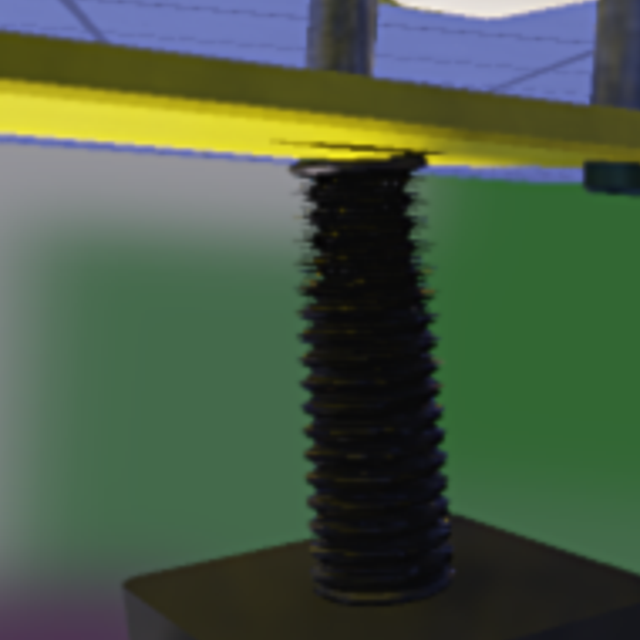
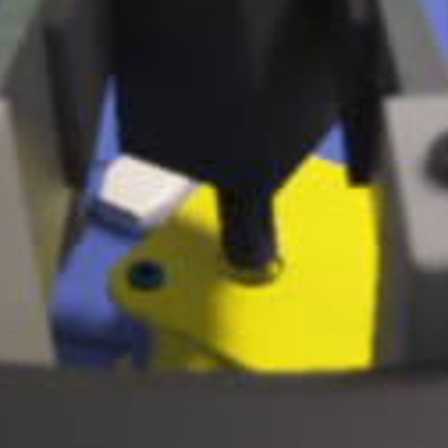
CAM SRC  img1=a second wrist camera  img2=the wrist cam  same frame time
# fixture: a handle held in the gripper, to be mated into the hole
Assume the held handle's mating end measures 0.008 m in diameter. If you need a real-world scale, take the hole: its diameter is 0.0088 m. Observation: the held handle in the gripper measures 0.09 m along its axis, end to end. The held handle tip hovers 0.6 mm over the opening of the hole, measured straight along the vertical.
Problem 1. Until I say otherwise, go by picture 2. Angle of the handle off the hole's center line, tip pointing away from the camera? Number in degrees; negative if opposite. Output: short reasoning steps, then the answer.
Tip at (250, 252)
30 mm back along its center line: (231, 86)
If it were straight, that would be at (262, 85)
The difference has a component of 1.3 px towards the camera
At about 4.6 px/mm, that's 1.3 / 4.6 = 0.3 mm
Its rear end leans asin(0.3 / 30) = 1° that way, so its tip points away from the camera
Answer: 1

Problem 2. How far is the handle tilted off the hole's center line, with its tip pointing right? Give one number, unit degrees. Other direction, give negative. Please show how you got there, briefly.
Tip at (250, 252)
30 mm back along its center line: (231, 86)
If it were straight, that would be at (262, 85)
The difference has a component of 31.1 px left
At about 8.08 px/mm, that's 31.1 / 8.08 = 3.8 mm
Its rear end leans asin(3.8 / 30) = 7° that way, so its tip points right
Answer: 7

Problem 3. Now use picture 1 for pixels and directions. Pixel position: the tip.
(358, 159)

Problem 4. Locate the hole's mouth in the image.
(356, 148)

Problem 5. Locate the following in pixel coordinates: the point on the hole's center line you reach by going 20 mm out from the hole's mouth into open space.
(330, 525)

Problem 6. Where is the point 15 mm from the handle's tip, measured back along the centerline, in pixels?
(374, 435)

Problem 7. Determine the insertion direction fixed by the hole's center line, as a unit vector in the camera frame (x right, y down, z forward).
[0.07, -1.00, 0.00]

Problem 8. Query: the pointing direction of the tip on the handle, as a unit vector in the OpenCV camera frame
[-0.06, -1.00, 0.00]

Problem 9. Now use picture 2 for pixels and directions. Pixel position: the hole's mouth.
(250, 264)

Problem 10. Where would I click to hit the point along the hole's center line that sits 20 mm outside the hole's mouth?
(258, 158)

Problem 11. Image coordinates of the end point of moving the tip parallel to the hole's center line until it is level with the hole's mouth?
(250, 255)

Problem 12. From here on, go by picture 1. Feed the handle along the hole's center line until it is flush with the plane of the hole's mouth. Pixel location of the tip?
(359, 149)

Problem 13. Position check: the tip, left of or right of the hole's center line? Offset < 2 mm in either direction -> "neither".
neither

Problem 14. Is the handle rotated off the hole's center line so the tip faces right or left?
Left

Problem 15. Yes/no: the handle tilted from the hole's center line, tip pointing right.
No

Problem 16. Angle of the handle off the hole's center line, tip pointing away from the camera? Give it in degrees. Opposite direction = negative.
0
